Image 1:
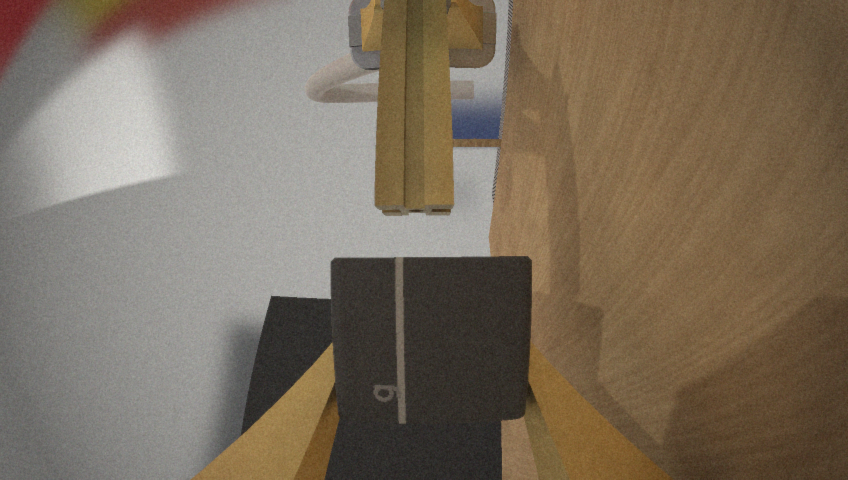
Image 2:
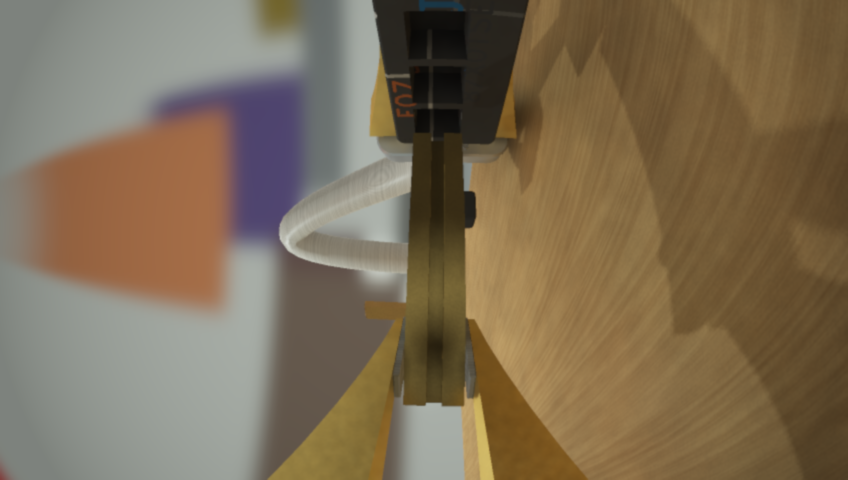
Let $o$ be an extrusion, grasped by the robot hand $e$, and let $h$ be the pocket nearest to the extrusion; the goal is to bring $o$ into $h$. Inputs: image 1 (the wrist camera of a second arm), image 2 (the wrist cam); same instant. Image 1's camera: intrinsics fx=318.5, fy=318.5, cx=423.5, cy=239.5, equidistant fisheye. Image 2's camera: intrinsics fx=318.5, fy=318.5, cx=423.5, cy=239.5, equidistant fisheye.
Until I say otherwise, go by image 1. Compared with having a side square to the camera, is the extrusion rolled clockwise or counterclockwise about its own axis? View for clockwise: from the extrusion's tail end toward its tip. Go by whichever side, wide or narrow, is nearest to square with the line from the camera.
Clockwise
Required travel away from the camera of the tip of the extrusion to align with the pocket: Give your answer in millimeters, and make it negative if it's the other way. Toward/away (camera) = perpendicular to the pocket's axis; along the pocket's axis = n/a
0.0
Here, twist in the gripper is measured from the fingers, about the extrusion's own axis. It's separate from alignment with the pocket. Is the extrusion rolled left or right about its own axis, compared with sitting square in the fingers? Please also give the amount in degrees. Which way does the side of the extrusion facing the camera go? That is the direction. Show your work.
Across its tip, its midline runs from [380, 211] to [451, 210]
Square in the fingers, that would run from [380, 211] to [451, 210]
So it's rolled about 0°
So: 0°
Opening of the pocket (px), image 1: [416, 257]
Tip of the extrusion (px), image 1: [415, 210]
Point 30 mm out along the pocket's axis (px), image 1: [415, 152]
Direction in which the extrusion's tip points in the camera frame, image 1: [0.01, 1.00, -0.06]
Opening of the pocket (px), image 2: [437, 123]
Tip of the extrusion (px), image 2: [437, 146]
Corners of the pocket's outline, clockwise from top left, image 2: [412, 108], [462, 109], [459, 137], [415, 137]
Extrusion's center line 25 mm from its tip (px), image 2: [437, 197]
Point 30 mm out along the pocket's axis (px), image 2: [437, 180]
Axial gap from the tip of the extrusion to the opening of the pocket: 13.0 mm
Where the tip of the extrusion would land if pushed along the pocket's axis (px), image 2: [437, 123]
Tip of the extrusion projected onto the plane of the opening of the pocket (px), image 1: [416, 257]
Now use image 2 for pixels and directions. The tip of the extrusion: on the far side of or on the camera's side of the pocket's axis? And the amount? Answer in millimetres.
0.0 mm
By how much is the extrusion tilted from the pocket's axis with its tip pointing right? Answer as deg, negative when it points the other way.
0
